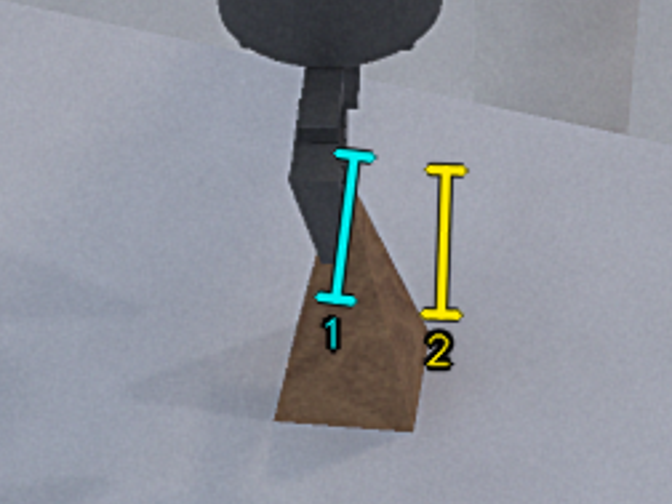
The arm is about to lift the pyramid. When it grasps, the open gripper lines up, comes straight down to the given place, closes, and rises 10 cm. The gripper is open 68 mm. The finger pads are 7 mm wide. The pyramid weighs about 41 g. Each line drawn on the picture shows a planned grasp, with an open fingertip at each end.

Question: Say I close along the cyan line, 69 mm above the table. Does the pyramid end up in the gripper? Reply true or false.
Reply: true
